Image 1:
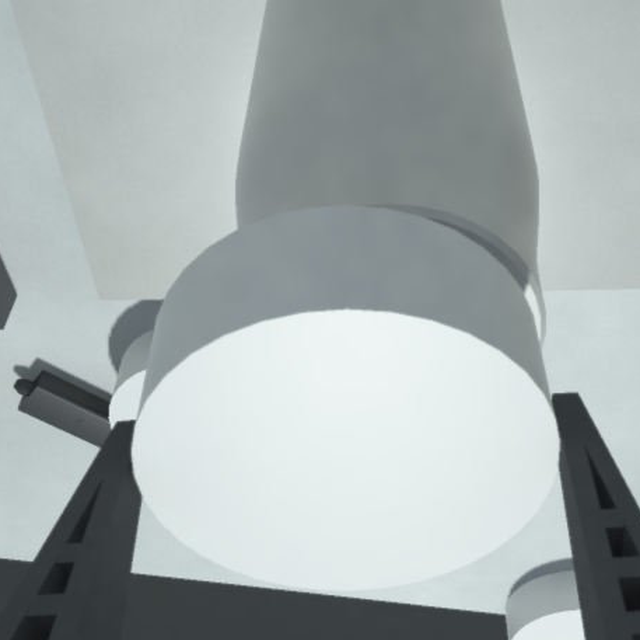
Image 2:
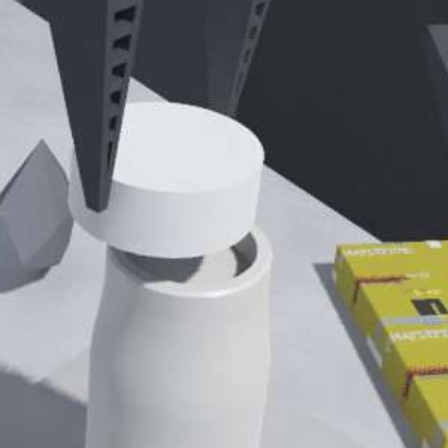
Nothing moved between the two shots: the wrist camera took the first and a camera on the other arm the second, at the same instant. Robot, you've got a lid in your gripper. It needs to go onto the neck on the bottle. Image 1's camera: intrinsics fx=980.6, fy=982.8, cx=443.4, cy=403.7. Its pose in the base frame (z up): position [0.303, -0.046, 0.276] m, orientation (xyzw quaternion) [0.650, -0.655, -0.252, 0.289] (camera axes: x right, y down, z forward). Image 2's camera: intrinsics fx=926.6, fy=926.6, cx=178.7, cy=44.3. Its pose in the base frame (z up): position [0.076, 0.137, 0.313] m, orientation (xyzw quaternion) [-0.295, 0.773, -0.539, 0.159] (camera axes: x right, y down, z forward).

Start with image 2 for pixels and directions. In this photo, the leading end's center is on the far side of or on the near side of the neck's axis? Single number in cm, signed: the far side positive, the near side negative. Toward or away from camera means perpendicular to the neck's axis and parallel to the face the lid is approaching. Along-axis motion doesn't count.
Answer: -0.07
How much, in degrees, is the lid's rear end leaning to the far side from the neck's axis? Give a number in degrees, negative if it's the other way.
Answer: 0.6
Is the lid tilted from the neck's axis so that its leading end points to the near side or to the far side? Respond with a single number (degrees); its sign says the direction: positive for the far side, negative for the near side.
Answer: -0.6
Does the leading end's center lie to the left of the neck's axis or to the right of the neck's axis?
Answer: Left
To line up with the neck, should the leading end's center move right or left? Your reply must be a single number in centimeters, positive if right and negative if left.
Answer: 0.87
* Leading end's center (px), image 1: (349, 364)
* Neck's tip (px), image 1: (391, 340)
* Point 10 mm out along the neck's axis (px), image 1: (392, 386)
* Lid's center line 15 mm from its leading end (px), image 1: (350, 446)
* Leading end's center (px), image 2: (161, 204)
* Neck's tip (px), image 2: (189, 242)
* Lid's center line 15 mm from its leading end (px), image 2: (166, 156)
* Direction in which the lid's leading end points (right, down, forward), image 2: [-0.10, 0.93, 0.36]
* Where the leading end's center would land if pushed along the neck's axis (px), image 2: (159, 241)
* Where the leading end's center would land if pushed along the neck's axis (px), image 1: (350, 307)
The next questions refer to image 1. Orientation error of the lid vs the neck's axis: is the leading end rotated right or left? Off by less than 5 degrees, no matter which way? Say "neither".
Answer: neither
